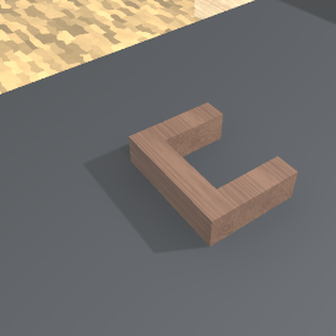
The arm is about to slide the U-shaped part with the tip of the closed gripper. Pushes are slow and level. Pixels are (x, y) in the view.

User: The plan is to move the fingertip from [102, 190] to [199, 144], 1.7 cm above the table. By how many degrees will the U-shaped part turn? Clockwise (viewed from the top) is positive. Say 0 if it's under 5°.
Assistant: 30
